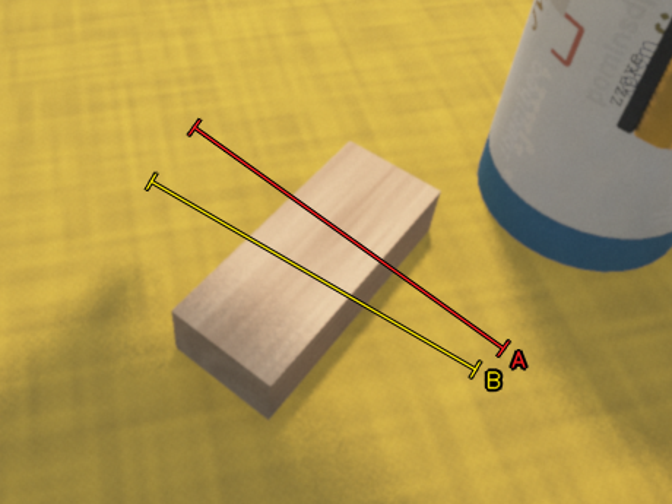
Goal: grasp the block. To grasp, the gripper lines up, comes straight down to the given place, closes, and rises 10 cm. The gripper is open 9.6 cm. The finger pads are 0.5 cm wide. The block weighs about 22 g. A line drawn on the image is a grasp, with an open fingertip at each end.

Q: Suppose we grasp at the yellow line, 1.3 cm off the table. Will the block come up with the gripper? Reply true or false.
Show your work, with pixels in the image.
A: Open fingertips: (151, 181) and (475, 369)
Way in: clear.
The fingers overlap it by 0.4 cm from their tips.
Width at the pads: 2.9 cm
Once gripped, the pads press on it head-on.
Weight: about 22 g
Center of mass: (313, 266), 0.5 cm horizontally from the middle of where it's gripped
The pads can hold that.
Answer: true
